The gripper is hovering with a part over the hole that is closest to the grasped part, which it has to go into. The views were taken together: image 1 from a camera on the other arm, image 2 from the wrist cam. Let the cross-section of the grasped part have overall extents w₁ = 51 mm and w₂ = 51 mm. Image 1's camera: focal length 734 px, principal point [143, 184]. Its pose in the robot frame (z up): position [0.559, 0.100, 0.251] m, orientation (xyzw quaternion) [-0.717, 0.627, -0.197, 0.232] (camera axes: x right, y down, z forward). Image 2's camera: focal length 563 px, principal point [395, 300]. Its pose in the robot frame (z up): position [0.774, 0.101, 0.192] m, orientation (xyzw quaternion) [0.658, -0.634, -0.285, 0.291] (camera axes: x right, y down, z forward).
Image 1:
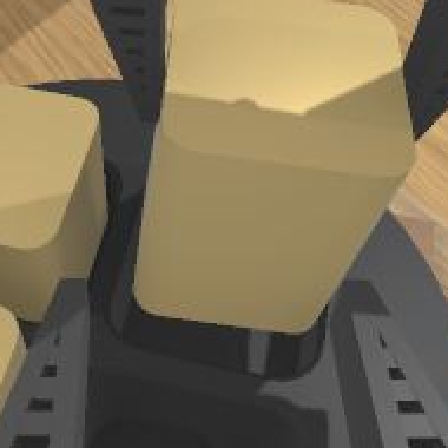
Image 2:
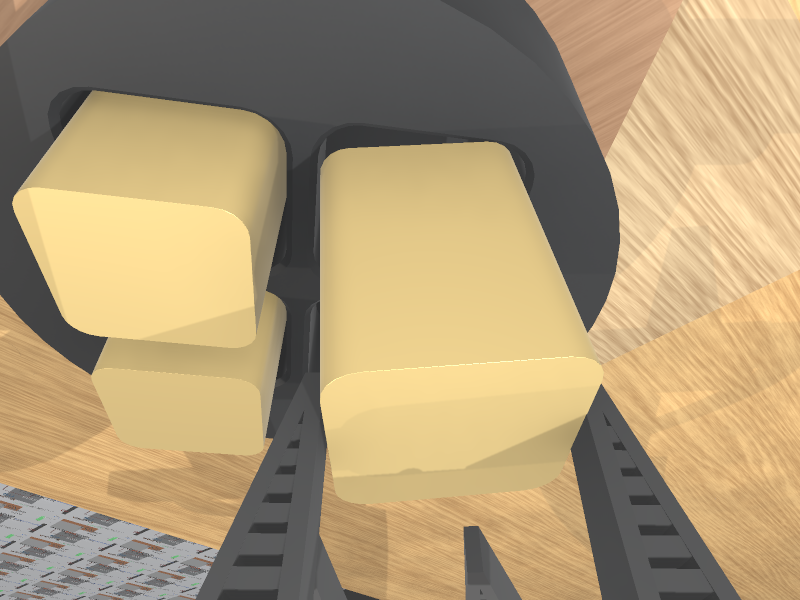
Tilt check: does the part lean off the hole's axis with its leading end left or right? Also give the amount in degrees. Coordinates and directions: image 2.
6 degrees left
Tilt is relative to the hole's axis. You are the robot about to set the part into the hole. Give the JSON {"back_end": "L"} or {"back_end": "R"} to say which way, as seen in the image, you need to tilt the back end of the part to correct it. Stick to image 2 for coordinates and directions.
{"back_end": "L"}
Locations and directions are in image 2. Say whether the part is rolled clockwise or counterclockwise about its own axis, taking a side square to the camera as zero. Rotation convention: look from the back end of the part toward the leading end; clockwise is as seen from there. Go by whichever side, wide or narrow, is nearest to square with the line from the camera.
clockwise
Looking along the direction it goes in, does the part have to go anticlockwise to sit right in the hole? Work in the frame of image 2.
No
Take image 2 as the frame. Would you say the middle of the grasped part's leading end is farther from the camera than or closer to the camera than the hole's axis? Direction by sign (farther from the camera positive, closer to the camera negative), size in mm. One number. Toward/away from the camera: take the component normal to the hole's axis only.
-4.2
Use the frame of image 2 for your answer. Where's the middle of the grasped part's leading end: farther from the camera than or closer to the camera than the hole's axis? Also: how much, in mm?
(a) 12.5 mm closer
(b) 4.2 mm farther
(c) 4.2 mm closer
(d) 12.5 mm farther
c
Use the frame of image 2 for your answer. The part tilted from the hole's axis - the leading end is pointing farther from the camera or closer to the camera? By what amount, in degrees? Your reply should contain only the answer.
2 degrees farther
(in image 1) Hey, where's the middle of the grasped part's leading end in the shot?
[227, 244]
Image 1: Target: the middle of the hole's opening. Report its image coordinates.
[223, 266]
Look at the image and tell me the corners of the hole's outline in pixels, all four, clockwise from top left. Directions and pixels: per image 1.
[150, 169], [333, 205], [312, 383], [100, 334]
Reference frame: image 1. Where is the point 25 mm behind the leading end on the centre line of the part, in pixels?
[245, 194]
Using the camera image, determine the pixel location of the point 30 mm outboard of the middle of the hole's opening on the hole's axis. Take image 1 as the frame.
[232, 209]
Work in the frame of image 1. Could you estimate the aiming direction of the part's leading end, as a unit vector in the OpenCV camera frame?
[-0.09, 0.59, 0.80]
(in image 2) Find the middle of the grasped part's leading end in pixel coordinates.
[415, 224]
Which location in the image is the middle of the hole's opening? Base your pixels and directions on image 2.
[412, 223]
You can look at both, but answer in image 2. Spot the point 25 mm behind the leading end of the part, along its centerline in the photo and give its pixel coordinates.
[426, 285]
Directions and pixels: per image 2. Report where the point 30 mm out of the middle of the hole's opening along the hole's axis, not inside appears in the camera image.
[414, 298]
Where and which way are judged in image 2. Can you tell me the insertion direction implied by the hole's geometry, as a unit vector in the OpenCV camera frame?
[0.01, -0.74, 0.67]
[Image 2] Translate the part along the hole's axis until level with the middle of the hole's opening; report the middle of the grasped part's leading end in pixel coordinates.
[415, 212]
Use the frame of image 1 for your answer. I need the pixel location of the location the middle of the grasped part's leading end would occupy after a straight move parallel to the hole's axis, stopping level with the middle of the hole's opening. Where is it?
[226, 253]
